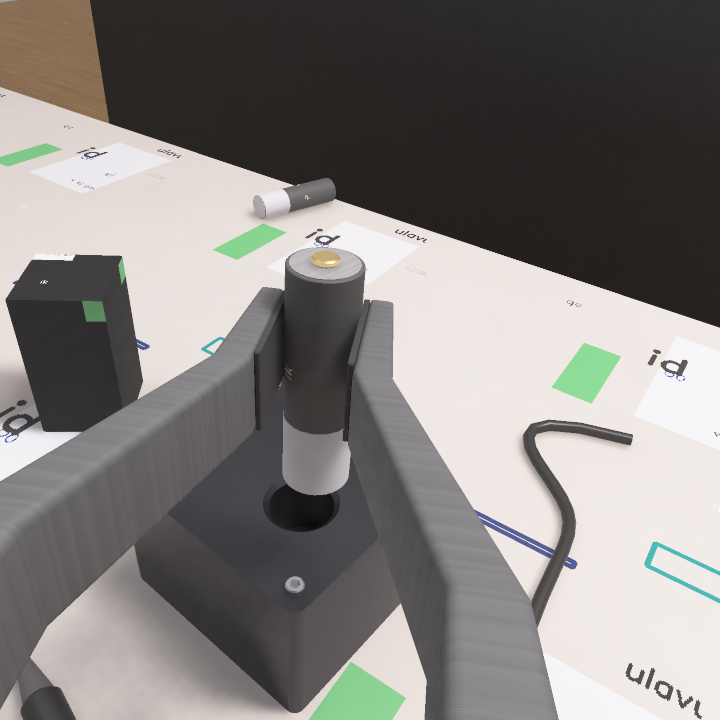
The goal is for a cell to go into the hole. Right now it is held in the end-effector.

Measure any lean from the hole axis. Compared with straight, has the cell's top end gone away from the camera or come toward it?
Away
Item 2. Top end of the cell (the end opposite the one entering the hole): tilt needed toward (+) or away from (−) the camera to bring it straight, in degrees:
3°
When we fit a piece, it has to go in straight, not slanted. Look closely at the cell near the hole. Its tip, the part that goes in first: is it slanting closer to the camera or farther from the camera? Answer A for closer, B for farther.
A
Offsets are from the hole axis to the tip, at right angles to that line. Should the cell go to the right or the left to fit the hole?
It should go to the left.
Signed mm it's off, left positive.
-3.2 mm
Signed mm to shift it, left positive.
3.2 mm
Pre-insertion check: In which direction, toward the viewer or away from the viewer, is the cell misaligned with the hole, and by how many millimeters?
Toward the viewer, 15.2 mm
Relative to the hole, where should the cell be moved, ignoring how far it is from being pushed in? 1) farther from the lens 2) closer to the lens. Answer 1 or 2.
1
